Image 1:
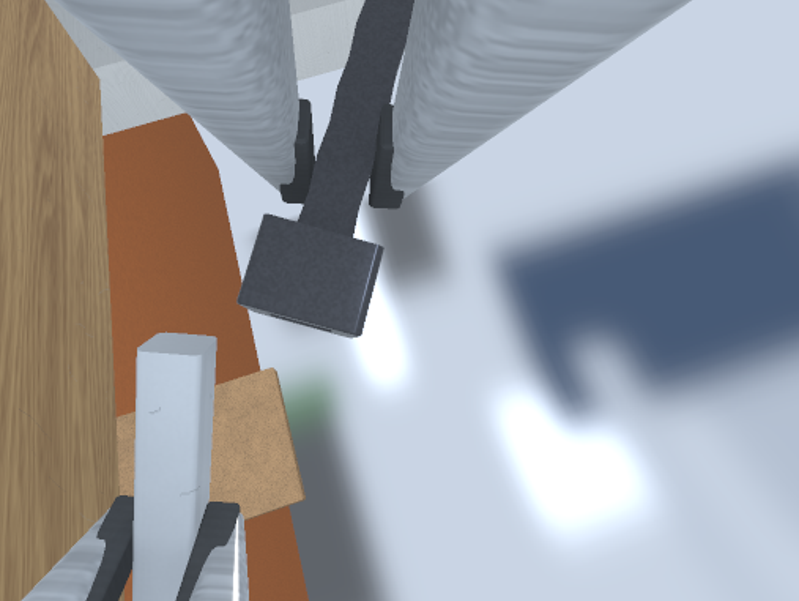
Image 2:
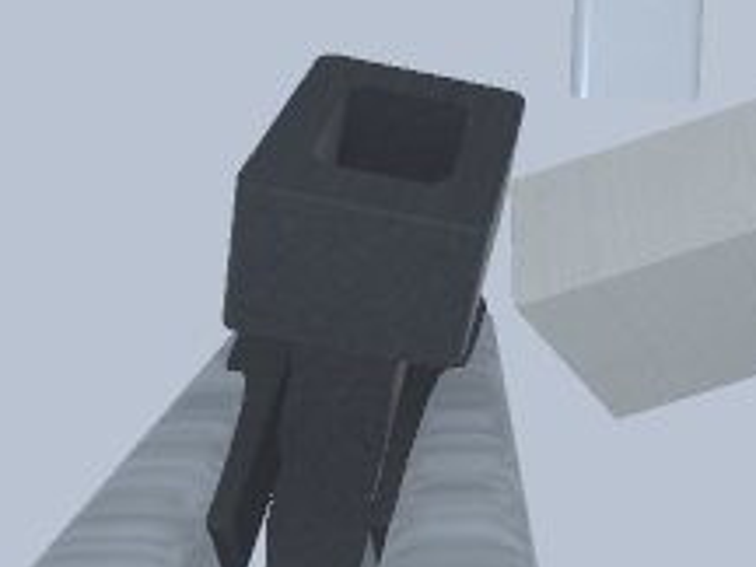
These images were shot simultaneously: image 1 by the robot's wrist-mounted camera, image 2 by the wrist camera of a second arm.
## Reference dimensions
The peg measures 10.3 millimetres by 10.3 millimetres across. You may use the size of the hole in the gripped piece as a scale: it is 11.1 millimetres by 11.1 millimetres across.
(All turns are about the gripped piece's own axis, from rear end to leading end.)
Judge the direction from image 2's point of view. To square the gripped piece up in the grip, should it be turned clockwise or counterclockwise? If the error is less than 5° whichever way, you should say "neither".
neither

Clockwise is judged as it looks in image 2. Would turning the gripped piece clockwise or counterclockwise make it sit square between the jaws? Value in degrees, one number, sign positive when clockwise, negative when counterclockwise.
-2

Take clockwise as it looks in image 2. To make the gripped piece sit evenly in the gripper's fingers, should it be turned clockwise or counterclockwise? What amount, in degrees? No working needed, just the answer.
Counterclockwise, 2°

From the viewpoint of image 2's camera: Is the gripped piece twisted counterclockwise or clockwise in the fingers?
Clockwise
